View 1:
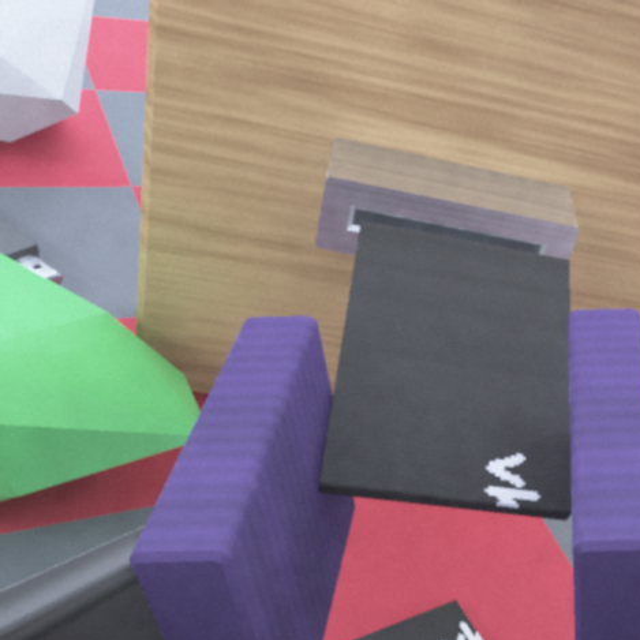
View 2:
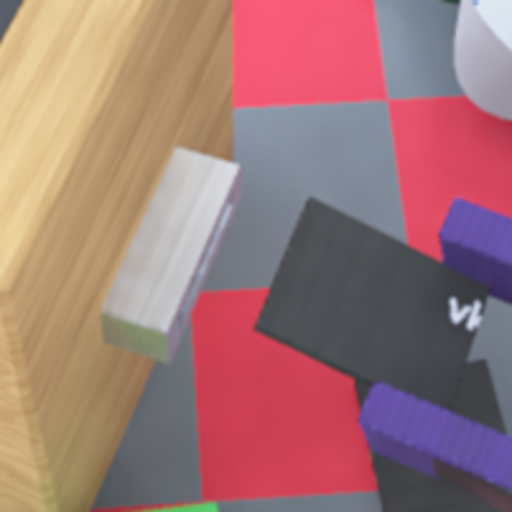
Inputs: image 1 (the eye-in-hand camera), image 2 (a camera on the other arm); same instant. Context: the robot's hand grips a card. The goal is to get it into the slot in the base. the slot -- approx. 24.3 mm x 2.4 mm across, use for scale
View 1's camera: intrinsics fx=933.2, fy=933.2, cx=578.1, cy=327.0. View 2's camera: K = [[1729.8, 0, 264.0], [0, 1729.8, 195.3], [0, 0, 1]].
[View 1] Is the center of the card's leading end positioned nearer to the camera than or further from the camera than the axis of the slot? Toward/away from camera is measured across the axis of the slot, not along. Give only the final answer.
Nearer

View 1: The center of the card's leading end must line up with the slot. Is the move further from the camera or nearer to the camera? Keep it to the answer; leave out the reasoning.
Further

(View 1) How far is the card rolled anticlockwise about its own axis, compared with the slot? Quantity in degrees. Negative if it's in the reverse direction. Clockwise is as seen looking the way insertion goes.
1.0

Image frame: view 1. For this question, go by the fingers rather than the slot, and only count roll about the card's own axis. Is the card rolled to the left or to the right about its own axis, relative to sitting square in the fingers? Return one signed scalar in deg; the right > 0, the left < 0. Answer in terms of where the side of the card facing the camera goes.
17.6

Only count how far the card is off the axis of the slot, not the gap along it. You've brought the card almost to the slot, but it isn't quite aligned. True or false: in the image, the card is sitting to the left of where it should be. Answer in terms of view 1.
False

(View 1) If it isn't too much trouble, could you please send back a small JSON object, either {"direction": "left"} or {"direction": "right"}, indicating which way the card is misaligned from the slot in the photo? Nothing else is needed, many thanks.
{"direction": "right"}

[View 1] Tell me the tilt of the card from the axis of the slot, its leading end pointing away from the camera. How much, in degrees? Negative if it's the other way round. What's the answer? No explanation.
-17.2

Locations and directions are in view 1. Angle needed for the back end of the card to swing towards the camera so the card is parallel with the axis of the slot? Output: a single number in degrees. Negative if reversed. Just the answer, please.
17.2
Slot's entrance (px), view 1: (449, 237)
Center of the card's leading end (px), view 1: (466, 245)
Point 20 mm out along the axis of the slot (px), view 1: (451, 332)
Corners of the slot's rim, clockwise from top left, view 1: (354, 210), (542, 247), (537, 262), (351, 227)
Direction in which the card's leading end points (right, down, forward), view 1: [-0.02, -0.81, 0.58]
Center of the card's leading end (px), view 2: (281, 261)
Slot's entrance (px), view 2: (205, 263)
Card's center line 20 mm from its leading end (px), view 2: (398, 319)
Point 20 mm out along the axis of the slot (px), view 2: (327, 300)
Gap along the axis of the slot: 12 mm
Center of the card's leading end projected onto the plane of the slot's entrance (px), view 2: (205, 238)
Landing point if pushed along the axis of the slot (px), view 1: (463, 192)

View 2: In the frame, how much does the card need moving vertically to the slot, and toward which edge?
4 mm, toward the bottom edge

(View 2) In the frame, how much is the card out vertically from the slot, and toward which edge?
4 mm, toward the top edge
